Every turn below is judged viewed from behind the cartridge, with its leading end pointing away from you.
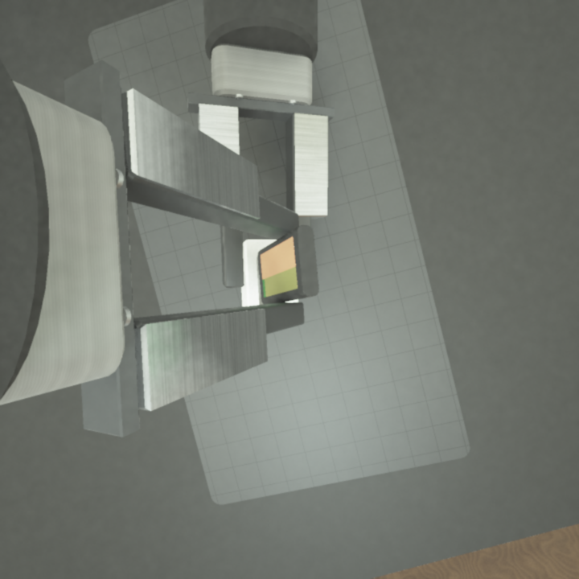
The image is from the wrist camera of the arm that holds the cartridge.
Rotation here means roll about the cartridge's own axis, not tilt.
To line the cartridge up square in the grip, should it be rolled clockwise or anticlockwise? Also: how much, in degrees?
anticlockwise, 1°
